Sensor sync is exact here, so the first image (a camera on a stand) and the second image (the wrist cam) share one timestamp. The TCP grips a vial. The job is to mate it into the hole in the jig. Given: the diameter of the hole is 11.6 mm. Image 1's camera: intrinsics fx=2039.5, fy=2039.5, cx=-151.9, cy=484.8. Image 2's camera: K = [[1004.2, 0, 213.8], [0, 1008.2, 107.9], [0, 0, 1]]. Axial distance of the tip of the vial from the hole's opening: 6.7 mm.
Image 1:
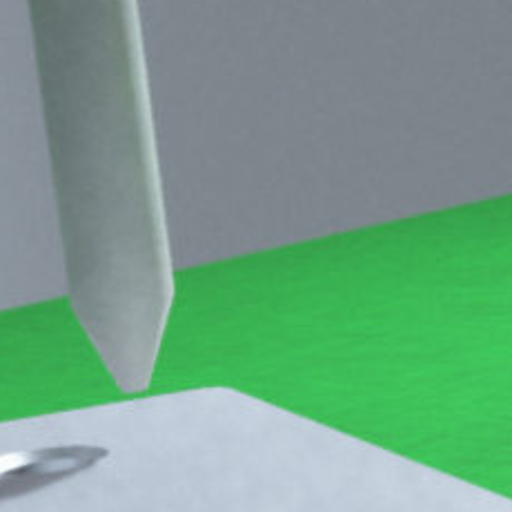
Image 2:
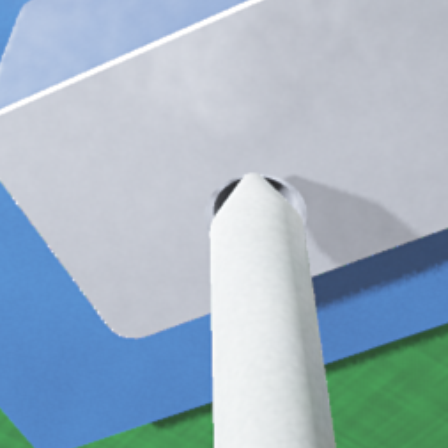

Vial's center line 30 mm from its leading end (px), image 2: (267, 362)
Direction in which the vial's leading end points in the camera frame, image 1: [0.16, 0.96, 0.21]
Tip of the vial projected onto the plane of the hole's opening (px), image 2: (252, 151)
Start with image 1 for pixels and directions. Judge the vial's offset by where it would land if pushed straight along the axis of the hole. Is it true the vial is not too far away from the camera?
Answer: Yes
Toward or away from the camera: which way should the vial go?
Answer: Away from the camera
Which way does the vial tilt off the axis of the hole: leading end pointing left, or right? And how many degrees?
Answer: Right, 1°
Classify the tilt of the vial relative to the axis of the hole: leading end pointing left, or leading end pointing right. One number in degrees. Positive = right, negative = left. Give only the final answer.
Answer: 1
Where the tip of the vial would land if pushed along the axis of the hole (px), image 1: (141, 450)
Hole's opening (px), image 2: (255, 216)
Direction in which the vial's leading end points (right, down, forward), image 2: [-0.02, -0.54, 0.84]
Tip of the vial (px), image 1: (134, 389)
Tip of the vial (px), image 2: (253, 181)
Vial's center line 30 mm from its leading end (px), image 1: (96, 108)
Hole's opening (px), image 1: (44, 460)
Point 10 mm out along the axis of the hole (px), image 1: (32, 370)
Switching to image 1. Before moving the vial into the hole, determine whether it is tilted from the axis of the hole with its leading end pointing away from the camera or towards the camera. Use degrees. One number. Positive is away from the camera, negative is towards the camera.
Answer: 1
